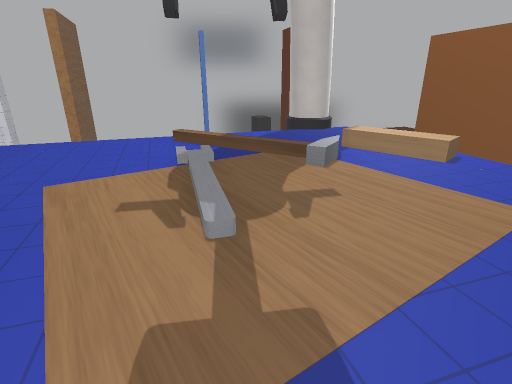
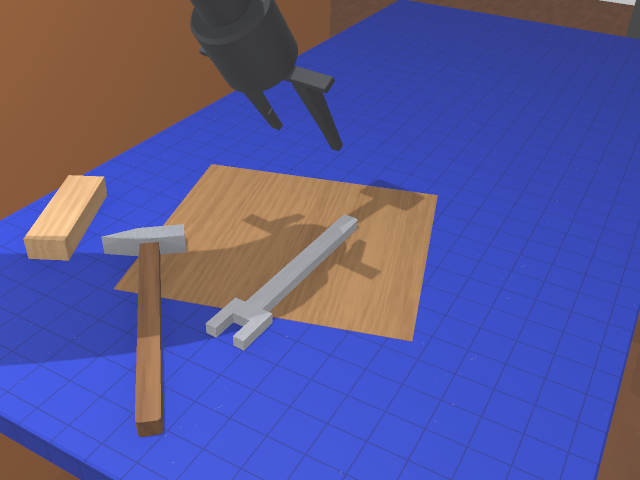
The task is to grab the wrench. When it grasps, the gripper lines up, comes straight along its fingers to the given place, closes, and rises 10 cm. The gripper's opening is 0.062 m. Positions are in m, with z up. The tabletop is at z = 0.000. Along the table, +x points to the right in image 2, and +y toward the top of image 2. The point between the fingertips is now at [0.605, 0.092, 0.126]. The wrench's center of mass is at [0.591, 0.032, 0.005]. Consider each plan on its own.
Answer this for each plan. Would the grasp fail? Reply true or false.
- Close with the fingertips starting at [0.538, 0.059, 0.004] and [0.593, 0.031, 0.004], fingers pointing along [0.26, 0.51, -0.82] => true
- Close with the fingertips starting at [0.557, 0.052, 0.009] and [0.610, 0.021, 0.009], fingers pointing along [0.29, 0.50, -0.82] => false
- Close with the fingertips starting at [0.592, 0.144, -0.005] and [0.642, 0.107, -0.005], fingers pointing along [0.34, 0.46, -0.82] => true
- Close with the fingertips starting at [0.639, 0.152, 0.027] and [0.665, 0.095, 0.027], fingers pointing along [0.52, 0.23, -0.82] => true
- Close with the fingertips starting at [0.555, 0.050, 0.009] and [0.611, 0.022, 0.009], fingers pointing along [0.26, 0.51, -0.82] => false
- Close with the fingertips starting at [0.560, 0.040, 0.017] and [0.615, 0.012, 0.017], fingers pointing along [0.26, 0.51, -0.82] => true
